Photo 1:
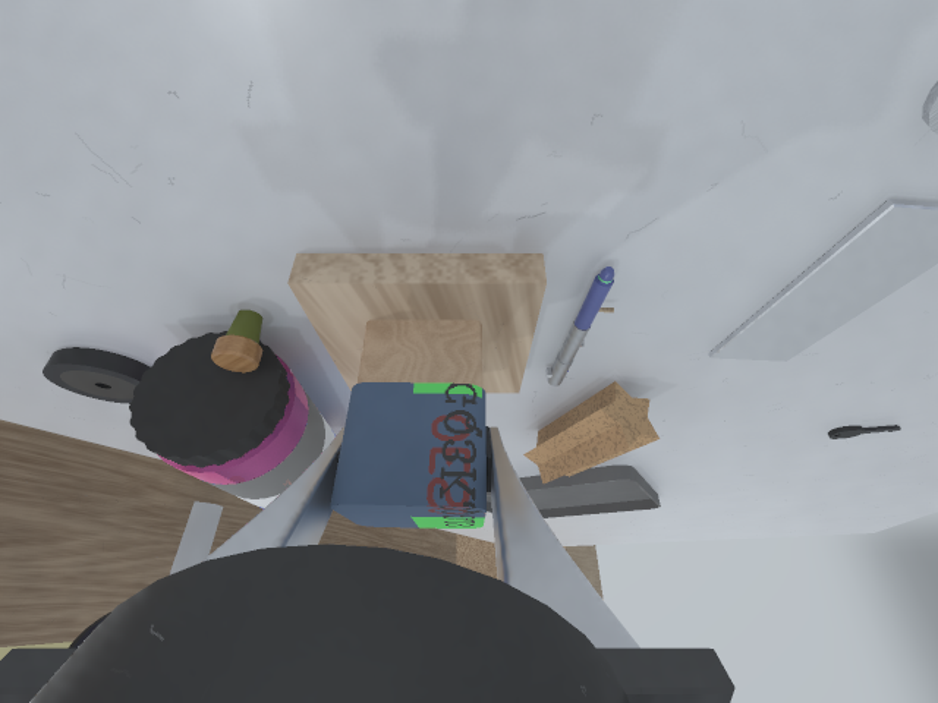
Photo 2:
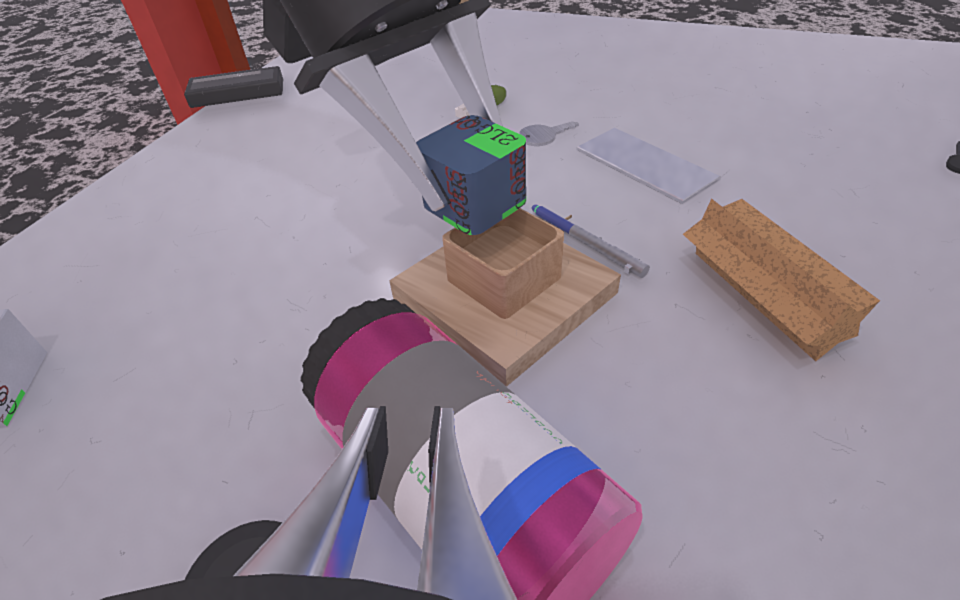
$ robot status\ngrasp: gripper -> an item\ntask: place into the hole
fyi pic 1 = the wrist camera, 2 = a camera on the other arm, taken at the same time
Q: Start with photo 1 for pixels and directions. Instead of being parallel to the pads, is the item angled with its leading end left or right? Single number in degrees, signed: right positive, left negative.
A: 1
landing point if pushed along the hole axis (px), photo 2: (475, 214)
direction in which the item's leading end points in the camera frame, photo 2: [0.06, 0.70, 0.71]

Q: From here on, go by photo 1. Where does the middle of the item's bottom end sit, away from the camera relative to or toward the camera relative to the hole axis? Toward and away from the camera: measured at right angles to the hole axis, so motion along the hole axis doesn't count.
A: toward

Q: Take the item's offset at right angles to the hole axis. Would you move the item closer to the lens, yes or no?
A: No
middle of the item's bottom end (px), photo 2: (474, 202)
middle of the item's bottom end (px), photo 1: (423, 409)
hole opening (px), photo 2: (502, 234)
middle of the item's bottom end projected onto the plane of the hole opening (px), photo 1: (424, 389)
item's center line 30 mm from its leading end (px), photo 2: (470, 149)
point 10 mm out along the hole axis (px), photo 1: (423, 438)
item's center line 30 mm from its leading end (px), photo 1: (415, 505)
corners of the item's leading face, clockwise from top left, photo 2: (418, 204), (475, 170), (531, 200), (473, 238)
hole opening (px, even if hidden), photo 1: (424, 413)
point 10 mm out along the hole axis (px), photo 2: (502, 217)

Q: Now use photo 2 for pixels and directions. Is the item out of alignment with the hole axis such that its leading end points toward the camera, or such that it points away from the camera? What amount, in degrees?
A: away, 1°

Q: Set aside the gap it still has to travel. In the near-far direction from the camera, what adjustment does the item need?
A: Move it nearer the camera.

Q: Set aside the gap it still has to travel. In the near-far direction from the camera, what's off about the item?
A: It's too far from the camera.
